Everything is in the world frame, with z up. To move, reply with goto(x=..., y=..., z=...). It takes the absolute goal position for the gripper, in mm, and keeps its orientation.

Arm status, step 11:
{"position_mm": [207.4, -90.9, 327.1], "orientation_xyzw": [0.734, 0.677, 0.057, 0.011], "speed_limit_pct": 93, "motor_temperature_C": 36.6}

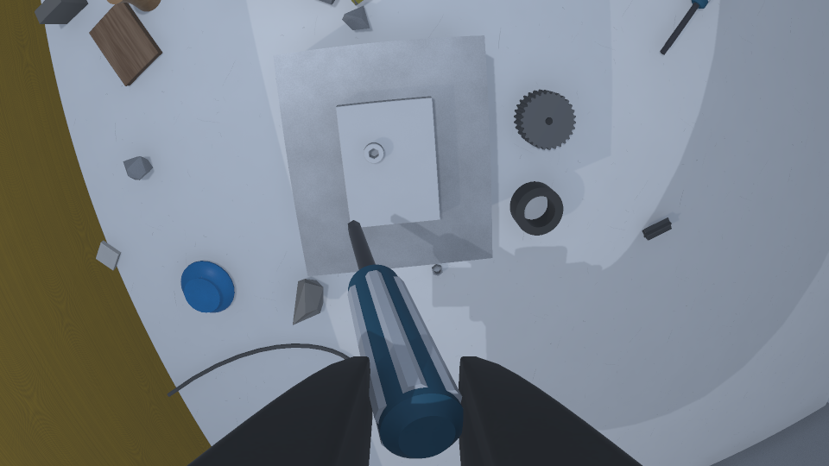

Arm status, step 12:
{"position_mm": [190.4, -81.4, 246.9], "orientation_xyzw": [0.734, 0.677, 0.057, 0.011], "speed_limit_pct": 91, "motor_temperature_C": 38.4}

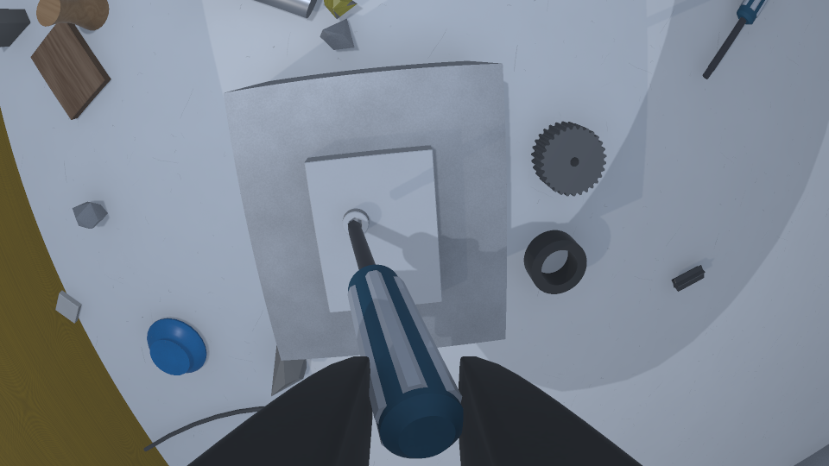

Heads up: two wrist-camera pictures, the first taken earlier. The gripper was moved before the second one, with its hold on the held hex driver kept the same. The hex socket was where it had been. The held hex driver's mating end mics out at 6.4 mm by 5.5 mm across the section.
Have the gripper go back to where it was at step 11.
goto(x=207.4, y=-90.9, z=327.1)
